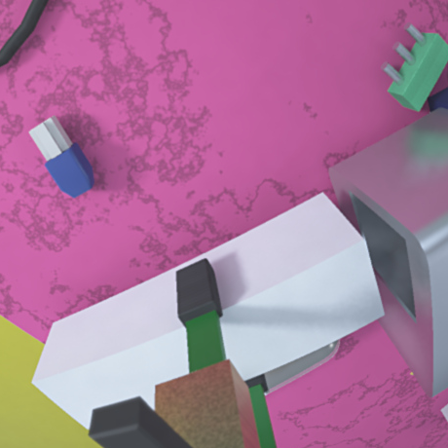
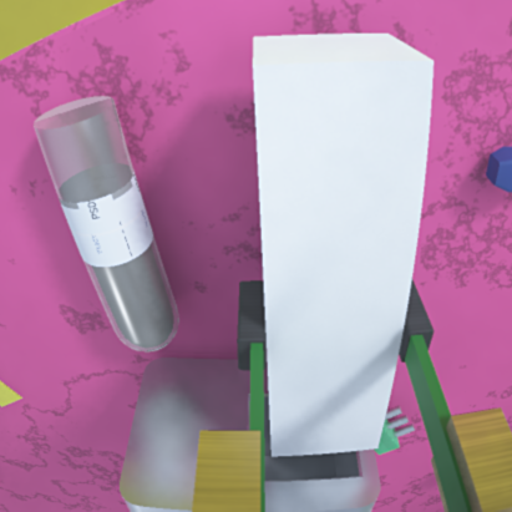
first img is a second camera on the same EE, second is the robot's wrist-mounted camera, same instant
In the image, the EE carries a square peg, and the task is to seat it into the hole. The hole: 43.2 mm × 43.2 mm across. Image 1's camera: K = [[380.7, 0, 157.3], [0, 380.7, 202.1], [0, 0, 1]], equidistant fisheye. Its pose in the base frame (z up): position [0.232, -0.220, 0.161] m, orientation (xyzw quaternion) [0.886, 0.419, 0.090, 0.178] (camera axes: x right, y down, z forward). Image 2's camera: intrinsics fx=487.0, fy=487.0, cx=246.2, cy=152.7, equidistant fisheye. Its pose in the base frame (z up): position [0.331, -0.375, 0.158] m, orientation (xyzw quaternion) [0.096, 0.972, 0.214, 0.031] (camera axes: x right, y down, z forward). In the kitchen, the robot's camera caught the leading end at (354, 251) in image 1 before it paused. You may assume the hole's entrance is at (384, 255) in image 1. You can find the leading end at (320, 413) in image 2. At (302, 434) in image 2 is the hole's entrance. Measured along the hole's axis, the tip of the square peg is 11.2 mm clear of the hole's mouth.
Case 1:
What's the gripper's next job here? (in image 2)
Tilt the square peg's back end 3° right and 2° toward the camera, pivoting on its leading end. Shift the square peg 6 mm left and 4 mm toward the camera. Then guide it straight in.

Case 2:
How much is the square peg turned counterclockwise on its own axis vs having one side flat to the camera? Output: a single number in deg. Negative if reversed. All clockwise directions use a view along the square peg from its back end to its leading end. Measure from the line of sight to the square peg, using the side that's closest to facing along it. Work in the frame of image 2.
9
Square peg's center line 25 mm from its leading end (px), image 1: (300, 280)
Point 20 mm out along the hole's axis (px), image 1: (343, 278)
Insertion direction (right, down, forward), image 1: [0.88, -0.45, -0.18]
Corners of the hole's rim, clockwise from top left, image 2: (250, 395), (347, 392), (360, 474), (248, 479)
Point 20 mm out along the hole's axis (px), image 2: (305, 408)
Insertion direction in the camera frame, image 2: [0.02, 0.91, 0.42]
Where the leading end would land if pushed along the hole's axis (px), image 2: (318, 427)
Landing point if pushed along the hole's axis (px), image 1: (377, 239)

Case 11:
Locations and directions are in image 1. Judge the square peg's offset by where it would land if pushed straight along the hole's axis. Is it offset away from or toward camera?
Toward

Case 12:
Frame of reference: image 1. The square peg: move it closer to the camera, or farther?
Farther
